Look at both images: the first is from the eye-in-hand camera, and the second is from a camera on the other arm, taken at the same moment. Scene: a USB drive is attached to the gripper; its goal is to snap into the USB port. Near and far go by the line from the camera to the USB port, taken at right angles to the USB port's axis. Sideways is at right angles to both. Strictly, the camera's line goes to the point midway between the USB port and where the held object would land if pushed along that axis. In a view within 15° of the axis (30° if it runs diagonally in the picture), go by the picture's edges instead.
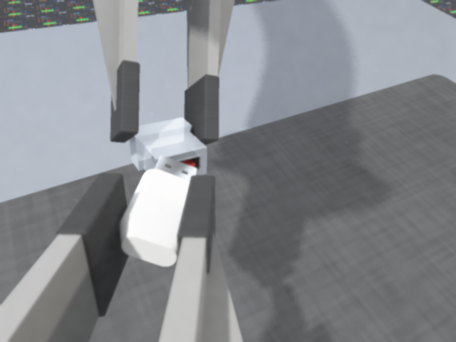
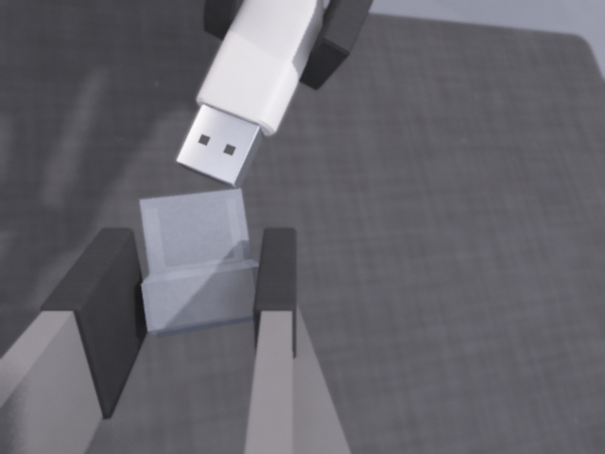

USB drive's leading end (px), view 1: (176, 167)
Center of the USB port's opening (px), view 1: (182, 167)
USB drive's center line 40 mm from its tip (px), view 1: (150, 248)
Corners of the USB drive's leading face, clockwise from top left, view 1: (160, 154), (197, 168), (192, 179), (156, 166)
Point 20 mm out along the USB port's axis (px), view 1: (212, 199)
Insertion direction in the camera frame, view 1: [-0.50, -0.49, 0.71]
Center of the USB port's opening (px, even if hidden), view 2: (191, 199)
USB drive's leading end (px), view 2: (207, 176)
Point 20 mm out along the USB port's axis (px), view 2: (176, 96)
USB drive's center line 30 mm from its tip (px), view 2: (272, 34)
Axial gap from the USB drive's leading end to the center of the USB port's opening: 3.4 mm
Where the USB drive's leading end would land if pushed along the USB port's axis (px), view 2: (210, 194)
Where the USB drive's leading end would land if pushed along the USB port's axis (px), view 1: (172, 162)

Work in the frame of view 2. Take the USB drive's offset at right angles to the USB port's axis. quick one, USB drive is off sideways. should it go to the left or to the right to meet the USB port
to the left

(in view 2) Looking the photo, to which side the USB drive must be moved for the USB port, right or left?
Left

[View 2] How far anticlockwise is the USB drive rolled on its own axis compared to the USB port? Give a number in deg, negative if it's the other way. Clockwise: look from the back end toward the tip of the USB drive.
-22.3

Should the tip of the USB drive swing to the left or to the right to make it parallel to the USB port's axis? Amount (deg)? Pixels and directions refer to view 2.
Right, 32.2°

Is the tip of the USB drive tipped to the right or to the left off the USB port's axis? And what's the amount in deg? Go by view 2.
Left, 32.2°

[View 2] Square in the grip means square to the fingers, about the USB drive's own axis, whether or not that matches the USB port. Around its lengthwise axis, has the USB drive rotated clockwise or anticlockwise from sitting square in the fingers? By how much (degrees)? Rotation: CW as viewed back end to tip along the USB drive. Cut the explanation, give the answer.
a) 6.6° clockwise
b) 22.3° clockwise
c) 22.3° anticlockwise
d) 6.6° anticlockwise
b

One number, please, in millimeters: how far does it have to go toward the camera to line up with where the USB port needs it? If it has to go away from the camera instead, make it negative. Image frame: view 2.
-2.5 mm

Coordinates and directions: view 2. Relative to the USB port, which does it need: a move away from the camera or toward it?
away
